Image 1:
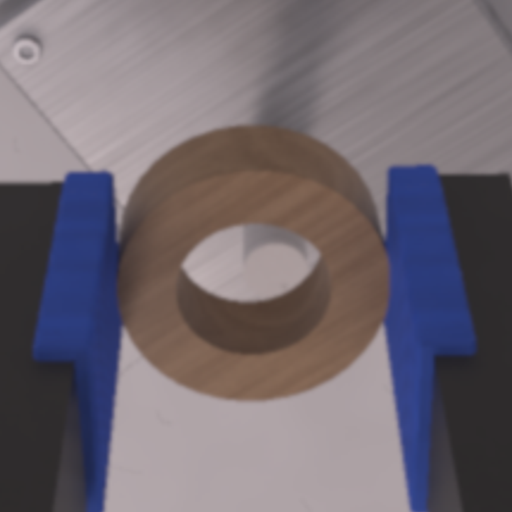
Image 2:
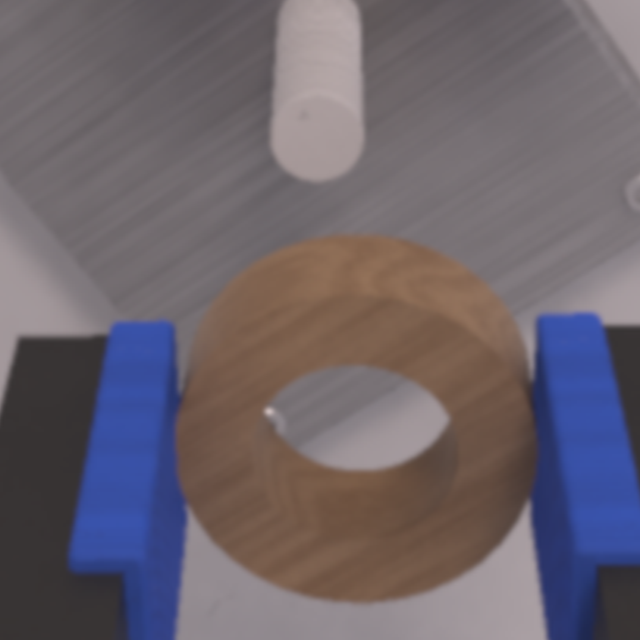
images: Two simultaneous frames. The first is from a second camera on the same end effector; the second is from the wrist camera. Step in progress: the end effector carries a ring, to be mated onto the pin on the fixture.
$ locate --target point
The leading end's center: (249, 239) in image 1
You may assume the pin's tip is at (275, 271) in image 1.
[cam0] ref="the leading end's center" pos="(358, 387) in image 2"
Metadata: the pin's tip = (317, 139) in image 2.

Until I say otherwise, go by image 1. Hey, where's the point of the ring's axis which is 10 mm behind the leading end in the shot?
(253, 285)

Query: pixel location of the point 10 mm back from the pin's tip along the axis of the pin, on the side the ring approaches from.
(277, 313)

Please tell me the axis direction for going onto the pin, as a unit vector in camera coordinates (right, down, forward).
[0.03, -0.50, 0.87]

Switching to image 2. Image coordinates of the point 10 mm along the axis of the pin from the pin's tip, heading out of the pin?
(316, 185)

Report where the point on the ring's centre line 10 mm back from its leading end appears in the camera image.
(355, 447)

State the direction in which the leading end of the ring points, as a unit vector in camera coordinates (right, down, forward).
[0.07, -0.50, 0.86]

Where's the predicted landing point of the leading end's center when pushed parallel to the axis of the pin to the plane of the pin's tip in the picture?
(356, 291)

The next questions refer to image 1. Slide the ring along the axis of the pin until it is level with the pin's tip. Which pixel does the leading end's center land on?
(248, 165)

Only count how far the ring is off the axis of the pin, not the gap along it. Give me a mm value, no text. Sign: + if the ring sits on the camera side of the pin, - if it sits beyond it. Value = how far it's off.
16.1

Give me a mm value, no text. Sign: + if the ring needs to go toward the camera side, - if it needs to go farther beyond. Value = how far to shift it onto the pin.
-16.1
